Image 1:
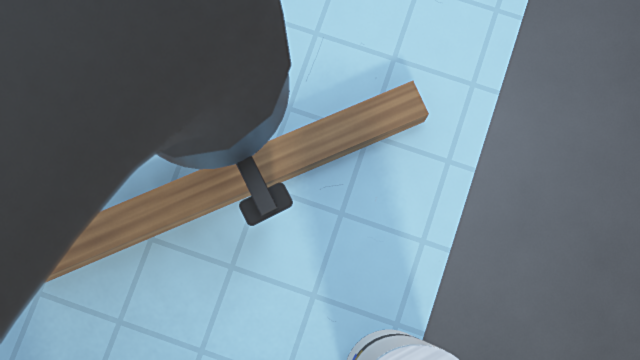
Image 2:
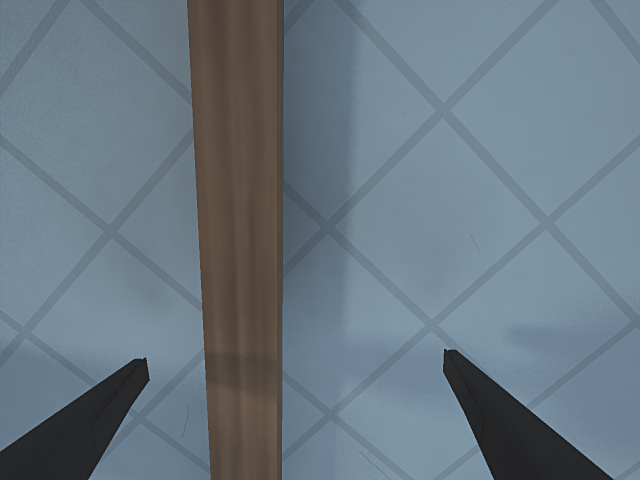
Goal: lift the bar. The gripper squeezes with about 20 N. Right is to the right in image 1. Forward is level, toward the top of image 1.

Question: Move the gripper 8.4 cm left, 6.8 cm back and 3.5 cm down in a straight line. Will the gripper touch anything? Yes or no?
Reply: Yes
